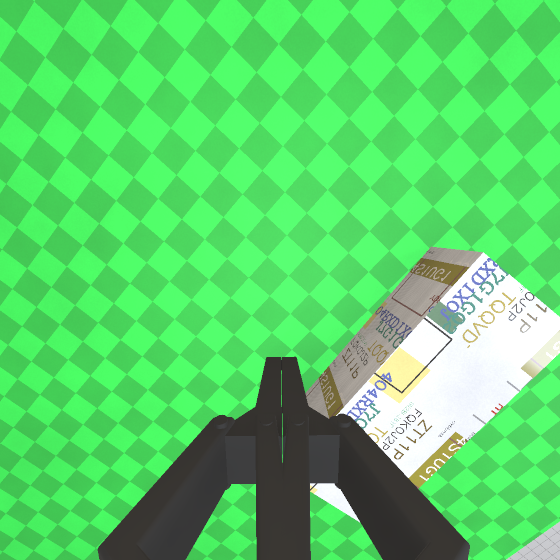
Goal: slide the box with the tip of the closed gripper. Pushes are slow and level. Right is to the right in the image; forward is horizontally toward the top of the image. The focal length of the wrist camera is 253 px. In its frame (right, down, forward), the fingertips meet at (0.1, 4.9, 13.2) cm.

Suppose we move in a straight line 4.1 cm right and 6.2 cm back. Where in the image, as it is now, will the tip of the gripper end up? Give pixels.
(353, 472)

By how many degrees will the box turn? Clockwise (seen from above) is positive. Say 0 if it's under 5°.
-32

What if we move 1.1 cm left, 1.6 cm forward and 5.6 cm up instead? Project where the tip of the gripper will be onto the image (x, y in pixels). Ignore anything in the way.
(245, 430)

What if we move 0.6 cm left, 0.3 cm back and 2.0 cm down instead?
(271, 359)

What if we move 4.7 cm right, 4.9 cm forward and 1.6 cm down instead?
(367, 274)

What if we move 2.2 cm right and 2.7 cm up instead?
(334, 408)

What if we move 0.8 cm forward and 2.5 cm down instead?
(281, 338)

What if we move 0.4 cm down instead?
(281, 369)
